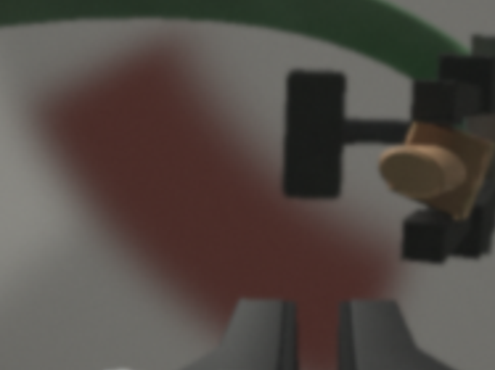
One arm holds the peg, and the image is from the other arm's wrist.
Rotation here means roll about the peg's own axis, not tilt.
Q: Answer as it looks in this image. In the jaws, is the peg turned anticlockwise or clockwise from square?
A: Clockwise

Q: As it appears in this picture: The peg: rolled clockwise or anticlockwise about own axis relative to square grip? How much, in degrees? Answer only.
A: Clockwise, 17°

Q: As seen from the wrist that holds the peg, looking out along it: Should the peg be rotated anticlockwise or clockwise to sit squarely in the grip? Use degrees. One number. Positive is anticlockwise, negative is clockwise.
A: -17
